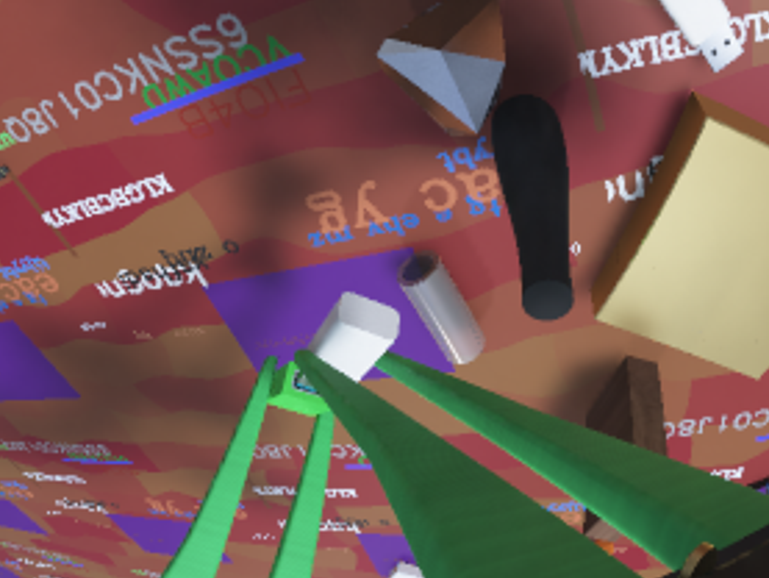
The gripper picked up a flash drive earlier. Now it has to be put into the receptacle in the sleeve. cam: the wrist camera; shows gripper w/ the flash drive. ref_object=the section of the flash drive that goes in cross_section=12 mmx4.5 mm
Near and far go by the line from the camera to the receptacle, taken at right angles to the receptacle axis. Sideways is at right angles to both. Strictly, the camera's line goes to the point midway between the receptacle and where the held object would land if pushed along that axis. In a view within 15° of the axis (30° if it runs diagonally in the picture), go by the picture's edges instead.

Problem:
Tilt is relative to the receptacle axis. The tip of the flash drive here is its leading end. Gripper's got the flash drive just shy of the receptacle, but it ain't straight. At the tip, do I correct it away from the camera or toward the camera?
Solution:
Away

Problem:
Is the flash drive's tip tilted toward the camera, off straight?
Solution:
Yes.

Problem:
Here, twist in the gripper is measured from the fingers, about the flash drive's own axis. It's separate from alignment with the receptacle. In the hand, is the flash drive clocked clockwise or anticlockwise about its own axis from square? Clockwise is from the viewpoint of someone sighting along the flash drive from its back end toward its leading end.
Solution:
clockwise

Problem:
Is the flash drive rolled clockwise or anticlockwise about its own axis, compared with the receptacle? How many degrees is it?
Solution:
4 deg clockwise

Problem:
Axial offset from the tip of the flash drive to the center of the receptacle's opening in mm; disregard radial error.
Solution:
Hard to tell at this size: roughly 0 to 6 mm. A closer look would help.
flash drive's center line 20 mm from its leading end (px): [341, 352]
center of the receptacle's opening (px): [313, 384]
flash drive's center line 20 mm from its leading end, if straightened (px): [339, 372]

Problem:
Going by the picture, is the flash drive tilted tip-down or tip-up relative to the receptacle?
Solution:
tip-down
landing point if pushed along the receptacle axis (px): [313, 384]

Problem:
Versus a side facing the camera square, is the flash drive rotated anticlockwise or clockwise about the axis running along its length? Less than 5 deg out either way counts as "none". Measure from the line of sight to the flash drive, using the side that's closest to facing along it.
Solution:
anticlockwise
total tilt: 16 deg
